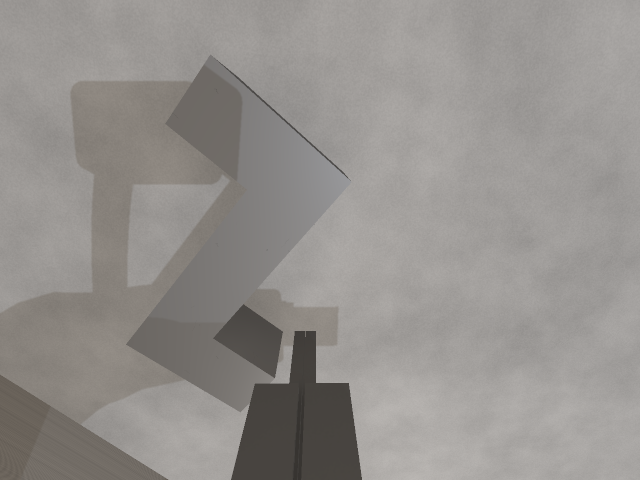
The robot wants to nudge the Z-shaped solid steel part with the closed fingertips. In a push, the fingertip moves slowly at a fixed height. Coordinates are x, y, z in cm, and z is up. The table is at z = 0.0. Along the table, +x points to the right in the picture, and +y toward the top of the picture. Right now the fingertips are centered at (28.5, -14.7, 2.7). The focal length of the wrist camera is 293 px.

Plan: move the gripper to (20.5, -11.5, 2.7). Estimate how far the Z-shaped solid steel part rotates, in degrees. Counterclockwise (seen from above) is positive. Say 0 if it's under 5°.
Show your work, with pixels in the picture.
The push goes from (305, 342) to (111, 280).
In the picture, it goes mostly left.
The center of mass is at (239, 254). Projected to the push's height, it's at (233, 263).
The push's line passes below the center of mass.
Pushing left, below the center of mass, turns it clockwise.
Answer: -39

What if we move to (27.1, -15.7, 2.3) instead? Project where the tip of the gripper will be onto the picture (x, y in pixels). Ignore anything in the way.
(276, 353)

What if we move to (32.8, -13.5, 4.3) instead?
(412, 343)

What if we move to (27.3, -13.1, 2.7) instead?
(276, 311)

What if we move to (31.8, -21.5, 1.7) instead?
(366, 428)
